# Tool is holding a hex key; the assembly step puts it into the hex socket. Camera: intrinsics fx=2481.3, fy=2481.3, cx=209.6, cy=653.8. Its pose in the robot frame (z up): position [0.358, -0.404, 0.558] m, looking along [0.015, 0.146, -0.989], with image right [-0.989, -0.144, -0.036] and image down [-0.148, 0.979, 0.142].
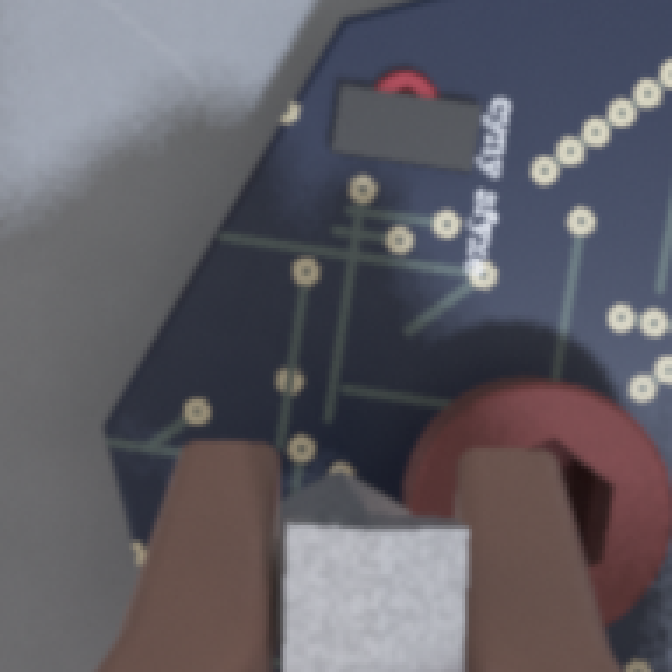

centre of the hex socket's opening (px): [542, 514]
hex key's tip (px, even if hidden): [337, 545]
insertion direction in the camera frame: [0.04, -0.14, 0.99]
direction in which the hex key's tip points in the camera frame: [0.01, -0.14, 0.99]
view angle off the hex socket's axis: 7 degrees

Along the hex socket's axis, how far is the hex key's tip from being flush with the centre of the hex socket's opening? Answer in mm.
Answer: Can't tell exactly when looking along the axis: probably 0 to 17 mm. A look from the side would settle it.
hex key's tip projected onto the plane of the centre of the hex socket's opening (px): [334, 528]
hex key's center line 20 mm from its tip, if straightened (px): [342, 581]

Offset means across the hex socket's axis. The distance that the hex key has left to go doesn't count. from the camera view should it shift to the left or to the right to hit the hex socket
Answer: to the right

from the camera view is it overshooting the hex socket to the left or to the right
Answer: to the left

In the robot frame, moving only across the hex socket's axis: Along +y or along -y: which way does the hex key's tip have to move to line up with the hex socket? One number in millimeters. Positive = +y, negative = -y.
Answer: -3.1

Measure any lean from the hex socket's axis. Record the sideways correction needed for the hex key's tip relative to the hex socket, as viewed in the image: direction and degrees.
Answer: Right, 2°

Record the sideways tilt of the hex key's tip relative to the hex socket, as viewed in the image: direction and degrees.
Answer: Left, 2°

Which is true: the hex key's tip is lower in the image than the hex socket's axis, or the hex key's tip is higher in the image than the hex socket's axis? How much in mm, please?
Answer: 1.0 mm lower

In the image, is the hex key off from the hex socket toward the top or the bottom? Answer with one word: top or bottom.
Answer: bottom

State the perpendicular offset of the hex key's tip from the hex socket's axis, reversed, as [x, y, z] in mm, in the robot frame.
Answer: [-13.9, -3.1, 0.0]

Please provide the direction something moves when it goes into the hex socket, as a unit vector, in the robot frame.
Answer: [0.00, 0.00, -1.00]

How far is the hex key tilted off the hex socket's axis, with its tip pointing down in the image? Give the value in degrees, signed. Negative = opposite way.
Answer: 0

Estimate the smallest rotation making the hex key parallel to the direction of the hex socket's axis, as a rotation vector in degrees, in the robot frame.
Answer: [0, 2, 0]

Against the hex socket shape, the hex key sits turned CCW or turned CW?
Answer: CCW
